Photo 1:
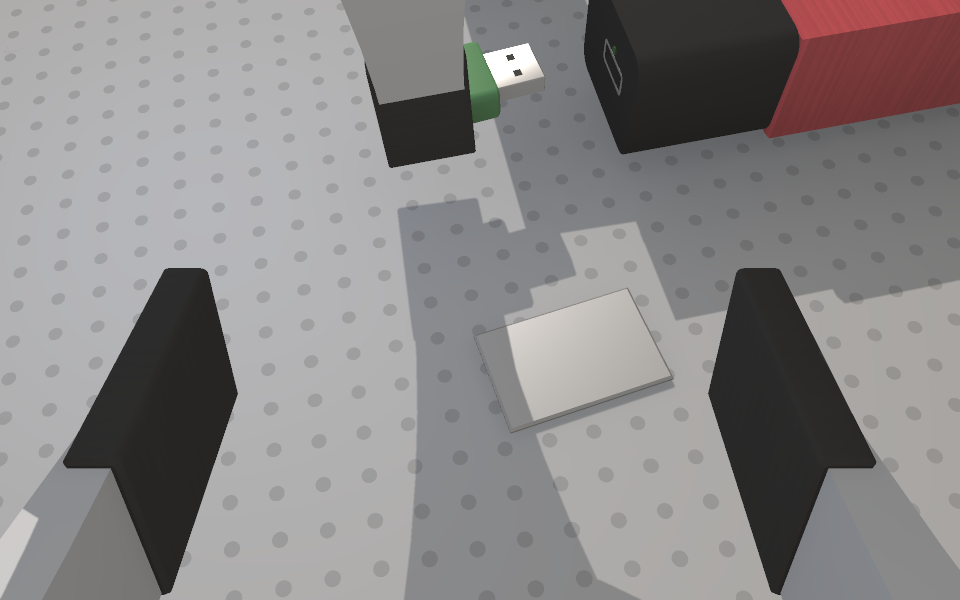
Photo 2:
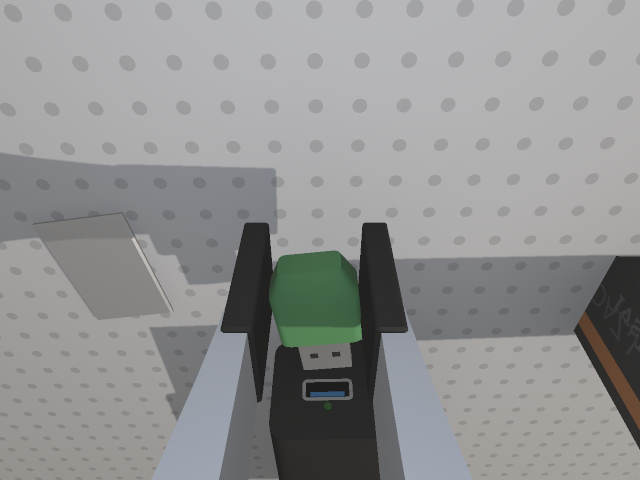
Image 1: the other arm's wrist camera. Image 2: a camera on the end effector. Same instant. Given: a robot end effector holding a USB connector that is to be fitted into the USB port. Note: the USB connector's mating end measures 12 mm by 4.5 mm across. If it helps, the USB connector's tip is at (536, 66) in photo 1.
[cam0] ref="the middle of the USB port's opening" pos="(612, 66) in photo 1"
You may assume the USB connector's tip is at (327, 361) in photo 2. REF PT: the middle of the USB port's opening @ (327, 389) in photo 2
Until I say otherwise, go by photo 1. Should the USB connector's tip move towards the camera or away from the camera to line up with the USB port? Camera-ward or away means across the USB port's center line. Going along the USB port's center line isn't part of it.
away

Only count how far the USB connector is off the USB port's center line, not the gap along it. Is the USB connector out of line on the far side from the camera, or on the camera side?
On the camera side, 2.8 mm.

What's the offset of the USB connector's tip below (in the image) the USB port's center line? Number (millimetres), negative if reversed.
-3.1

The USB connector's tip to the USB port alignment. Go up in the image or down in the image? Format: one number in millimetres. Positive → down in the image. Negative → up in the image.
3.1

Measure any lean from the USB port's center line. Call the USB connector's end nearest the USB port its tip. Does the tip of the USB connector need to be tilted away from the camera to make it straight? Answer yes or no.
no

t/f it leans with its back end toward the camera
true

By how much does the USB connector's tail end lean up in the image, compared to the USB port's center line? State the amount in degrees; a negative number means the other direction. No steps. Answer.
-4

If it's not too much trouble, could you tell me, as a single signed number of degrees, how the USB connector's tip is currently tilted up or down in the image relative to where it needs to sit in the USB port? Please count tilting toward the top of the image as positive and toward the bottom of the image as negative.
+4°

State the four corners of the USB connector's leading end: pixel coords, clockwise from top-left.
(528, 42), (545, 76), (544, 91), (528, 56)

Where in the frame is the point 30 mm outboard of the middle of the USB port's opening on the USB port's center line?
(492, 88)

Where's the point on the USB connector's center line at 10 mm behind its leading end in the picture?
(496, 76)

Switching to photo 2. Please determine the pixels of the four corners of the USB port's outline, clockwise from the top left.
(305, 382), (348, 381), (349, 396), (305, 397)

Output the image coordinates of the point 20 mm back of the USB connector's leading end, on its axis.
(317, 307)

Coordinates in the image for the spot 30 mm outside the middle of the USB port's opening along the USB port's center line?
(325, 319)

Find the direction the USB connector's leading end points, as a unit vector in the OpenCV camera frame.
[0.12, 0.77, 0.63]

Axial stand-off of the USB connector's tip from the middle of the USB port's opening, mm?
19.1 mm

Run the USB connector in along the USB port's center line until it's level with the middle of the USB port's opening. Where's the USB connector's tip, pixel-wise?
(328, 402)

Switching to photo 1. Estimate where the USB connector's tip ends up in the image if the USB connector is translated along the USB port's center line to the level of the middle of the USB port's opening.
(614, 53)

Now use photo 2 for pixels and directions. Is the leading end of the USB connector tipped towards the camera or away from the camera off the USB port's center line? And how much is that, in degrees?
0 degrees
